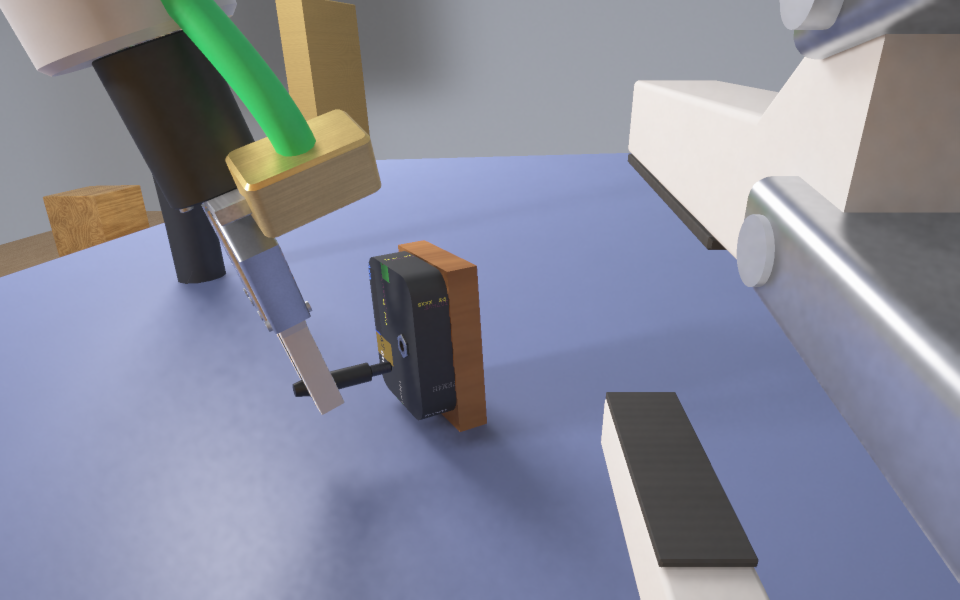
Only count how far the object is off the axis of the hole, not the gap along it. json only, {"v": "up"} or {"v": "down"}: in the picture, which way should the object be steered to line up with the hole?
{"v": "up"}
